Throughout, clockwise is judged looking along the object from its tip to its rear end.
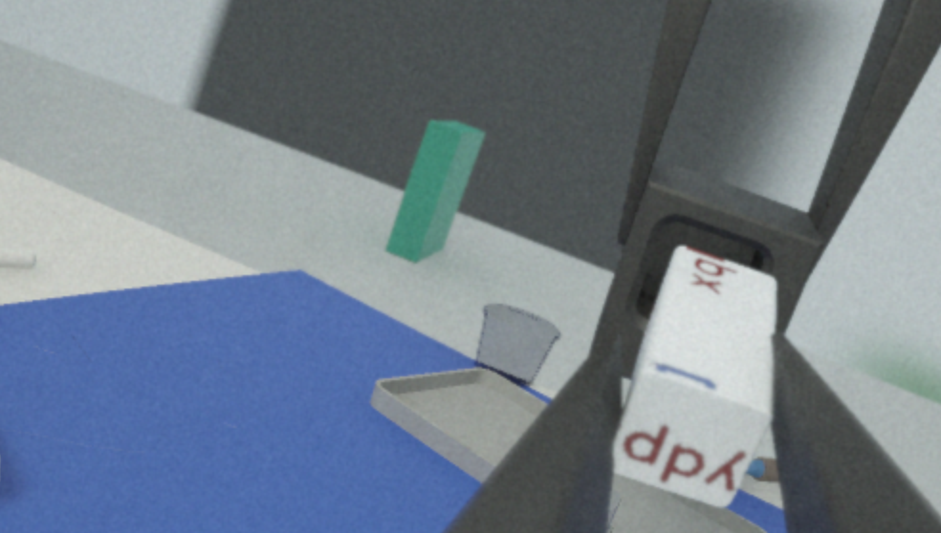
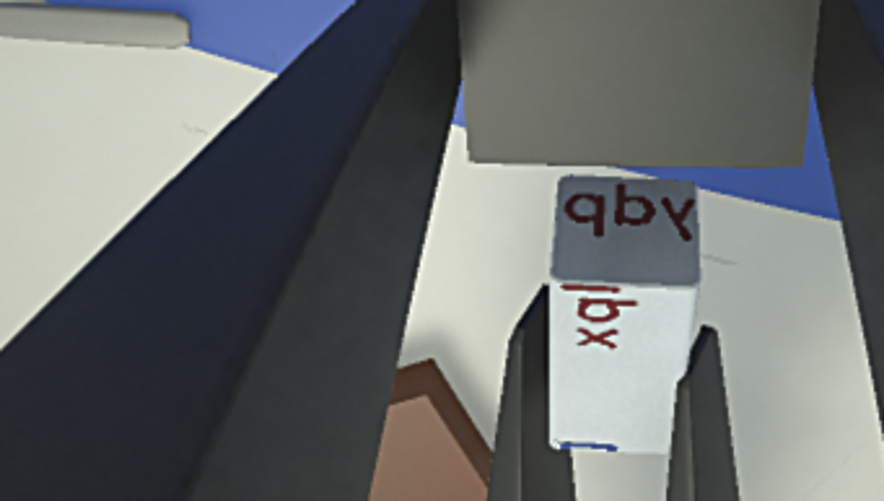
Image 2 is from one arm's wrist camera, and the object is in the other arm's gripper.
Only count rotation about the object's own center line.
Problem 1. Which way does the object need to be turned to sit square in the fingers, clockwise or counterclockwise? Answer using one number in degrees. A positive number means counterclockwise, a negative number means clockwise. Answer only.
-19

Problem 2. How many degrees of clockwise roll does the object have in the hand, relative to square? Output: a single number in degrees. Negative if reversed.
-19
